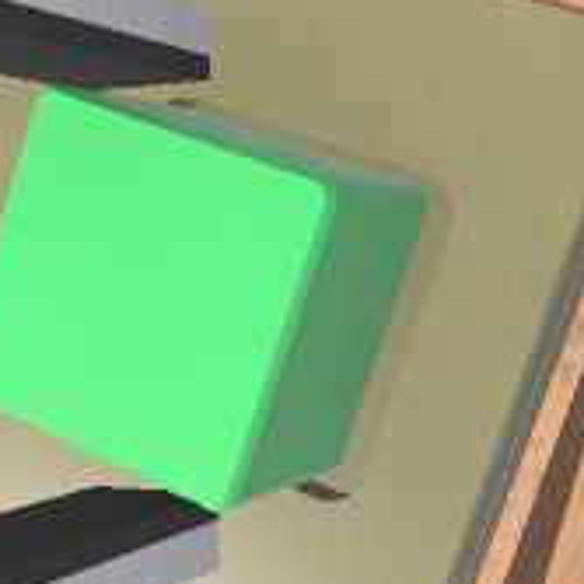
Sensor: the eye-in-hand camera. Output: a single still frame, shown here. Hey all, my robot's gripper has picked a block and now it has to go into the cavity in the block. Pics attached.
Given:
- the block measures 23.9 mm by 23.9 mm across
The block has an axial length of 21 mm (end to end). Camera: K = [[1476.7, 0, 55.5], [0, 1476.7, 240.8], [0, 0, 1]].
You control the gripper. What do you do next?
It's lined up and straight, so slide it straight in.

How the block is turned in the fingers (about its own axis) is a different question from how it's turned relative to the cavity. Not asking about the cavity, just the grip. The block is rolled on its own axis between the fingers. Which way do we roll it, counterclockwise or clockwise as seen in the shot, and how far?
Counterclockwise, 21°
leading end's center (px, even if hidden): (251, 284)
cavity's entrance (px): (253, 293)
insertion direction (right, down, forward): [0.51, 0.01, 0.86]
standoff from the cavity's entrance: 0.2 mm
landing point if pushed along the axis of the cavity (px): (252, 284)
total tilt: 0°
